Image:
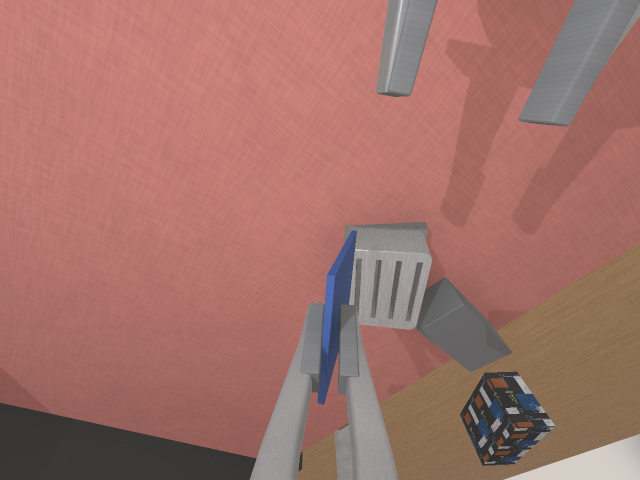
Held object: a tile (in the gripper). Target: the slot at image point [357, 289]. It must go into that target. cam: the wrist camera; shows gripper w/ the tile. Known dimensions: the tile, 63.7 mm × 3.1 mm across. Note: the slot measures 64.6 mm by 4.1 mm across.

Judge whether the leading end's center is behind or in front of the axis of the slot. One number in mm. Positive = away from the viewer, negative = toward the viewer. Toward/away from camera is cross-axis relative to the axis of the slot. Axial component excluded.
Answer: -39
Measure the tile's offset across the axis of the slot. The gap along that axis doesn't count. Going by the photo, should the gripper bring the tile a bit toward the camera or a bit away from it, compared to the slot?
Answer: A bit away from the camera, 39 mm.
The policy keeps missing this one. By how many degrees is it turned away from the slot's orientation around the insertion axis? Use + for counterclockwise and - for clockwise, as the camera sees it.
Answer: -3°
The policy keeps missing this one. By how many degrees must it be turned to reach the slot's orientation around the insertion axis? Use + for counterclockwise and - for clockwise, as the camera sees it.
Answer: 3°
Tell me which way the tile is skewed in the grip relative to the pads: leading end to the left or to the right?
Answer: Right
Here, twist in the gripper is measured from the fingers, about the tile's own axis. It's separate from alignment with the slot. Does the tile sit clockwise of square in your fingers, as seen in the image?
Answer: Yes
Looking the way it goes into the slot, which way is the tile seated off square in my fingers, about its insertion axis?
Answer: Clockwise
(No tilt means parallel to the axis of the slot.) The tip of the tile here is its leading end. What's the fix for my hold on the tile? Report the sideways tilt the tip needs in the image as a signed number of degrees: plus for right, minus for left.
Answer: -5°
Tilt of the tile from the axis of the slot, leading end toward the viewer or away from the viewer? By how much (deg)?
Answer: 15° away
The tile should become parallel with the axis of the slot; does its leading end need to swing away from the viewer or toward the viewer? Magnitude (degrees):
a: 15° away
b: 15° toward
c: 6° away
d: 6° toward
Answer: b
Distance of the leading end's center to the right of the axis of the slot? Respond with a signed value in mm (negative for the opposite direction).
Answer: -7
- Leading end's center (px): (349, 276)
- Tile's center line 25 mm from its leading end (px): (343, 294)
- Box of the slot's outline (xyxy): [354, 258, 361, 316]
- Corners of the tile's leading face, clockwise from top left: (352, 230), (357, 230), (347, 318), (343, 317)
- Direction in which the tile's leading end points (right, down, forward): [0.25, -0.29, 0.92]
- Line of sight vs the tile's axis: 26°
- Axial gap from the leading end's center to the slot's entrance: 30 mm
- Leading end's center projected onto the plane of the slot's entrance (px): (352, 251)
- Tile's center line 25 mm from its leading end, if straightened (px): (346, 304)
